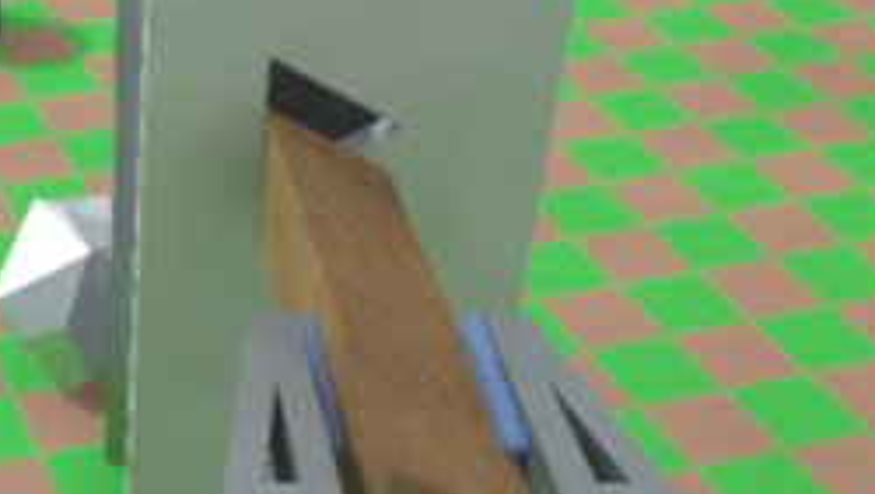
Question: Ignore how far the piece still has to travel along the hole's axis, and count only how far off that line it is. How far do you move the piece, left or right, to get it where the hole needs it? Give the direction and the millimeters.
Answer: 2.0 mm right
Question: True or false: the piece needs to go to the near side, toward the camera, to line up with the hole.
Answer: True
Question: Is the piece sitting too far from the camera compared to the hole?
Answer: Yes
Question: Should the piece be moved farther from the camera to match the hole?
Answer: No
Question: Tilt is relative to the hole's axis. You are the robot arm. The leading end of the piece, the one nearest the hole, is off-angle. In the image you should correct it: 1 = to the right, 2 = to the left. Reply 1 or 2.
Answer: 1
